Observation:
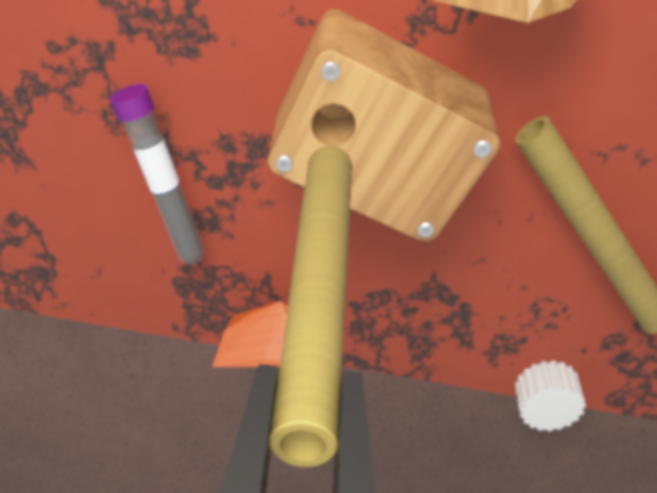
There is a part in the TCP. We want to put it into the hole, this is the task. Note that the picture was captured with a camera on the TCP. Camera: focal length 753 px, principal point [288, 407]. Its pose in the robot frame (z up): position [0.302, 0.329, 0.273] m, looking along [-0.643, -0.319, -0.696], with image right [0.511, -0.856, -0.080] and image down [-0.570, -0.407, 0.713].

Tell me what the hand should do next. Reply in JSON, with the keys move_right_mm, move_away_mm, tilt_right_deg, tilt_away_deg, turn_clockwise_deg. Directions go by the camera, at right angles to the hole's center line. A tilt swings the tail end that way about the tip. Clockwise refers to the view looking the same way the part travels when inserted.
{"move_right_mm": 0.0, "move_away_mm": 0.5, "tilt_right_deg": 0, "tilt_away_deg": 0, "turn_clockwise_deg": 0}
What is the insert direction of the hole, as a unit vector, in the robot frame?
[0.00, 0.00, -1.00]
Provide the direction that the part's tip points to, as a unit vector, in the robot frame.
[0.00, -0.01, -1.00]
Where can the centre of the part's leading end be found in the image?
[329, 166]
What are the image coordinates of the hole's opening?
[333, 125]
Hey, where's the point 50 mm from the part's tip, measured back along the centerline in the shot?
[320, 264]
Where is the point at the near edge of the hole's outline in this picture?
[335, 103]
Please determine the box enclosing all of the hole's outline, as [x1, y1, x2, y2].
[311, 103, 355, 146]
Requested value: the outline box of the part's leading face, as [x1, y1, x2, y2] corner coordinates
[307, 145, 352, 187]
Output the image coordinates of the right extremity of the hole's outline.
[355, 127]
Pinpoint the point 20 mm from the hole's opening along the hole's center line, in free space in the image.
[331, 155]
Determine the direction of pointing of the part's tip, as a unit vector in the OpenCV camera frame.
[0.09, -0.71, 0.70]
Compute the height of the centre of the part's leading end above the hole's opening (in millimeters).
28.3 mm
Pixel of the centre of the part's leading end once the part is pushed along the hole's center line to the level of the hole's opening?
[333, 123]
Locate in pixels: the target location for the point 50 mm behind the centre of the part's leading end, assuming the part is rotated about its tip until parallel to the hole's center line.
[321, 264]
